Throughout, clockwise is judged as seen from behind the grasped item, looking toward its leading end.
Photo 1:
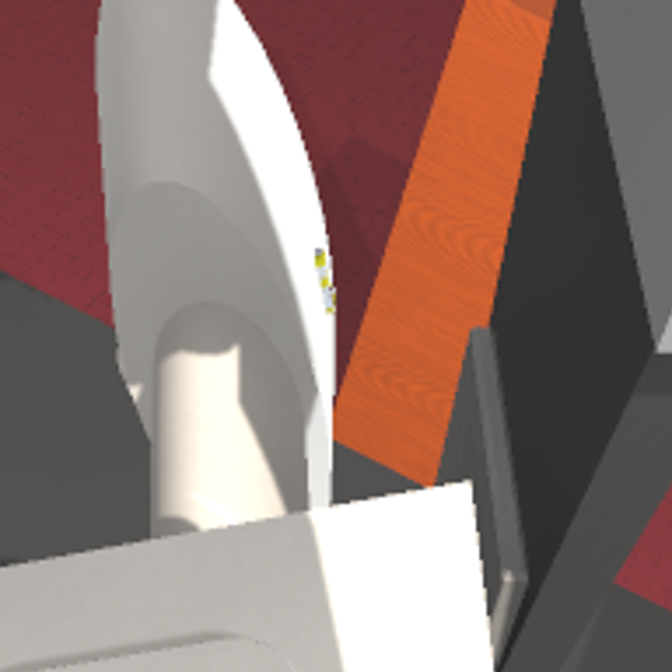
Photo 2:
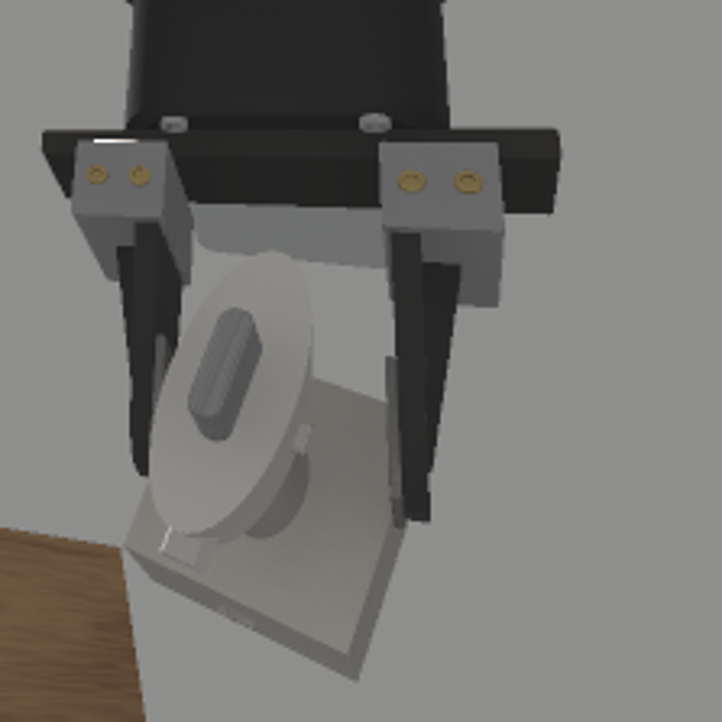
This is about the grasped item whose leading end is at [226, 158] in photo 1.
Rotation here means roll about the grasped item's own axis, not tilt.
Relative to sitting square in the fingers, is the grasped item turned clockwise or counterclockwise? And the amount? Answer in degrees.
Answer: counterclockwise, 16 degrees
